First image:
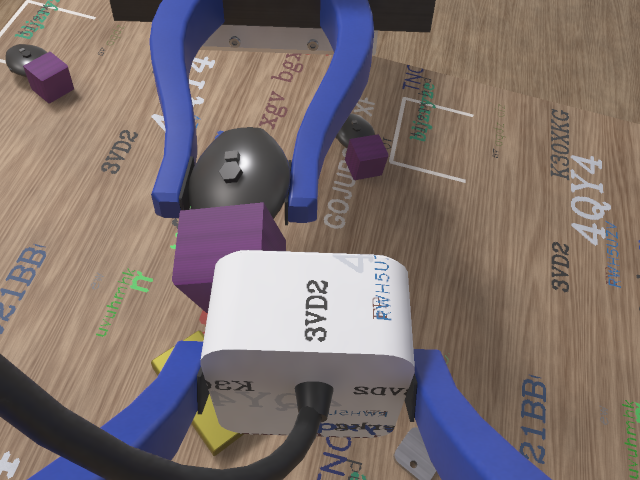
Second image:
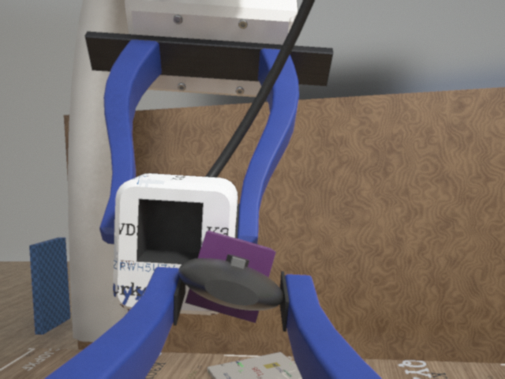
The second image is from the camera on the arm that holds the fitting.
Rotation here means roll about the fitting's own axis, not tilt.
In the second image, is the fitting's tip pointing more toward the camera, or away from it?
Away
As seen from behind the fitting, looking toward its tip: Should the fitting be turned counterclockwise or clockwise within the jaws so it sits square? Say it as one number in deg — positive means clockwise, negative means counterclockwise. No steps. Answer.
-13
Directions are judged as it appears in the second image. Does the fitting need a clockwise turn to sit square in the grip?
No
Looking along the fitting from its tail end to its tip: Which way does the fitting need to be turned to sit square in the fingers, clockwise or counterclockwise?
Counterclockwise
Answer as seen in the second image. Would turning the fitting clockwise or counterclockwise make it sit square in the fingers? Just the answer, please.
Counterclockwise
